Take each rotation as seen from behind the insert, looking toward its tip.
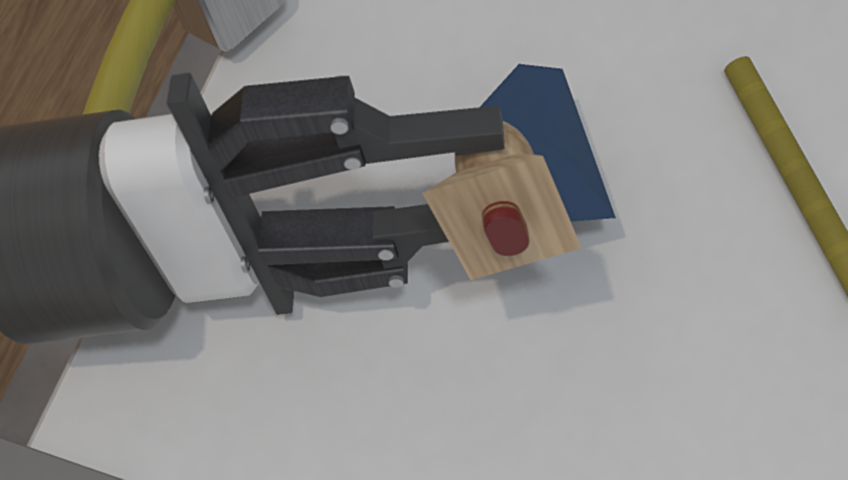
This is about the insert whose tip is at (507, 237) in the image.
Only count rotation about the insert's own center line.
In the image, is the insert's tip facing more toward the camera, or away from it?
toward
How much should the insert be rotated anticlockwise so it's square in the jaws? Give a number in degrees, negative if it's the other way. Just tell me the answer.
+9
